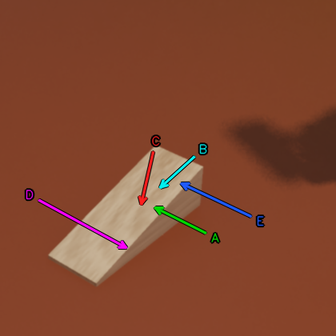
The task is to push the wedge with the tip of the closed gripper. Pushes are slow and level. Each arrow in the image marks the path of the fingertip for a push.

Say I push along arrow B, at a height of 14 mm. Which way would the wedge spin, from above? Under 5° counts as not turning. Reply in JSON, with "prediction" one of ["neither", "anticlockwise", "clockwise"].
{"prediction": "neither"}
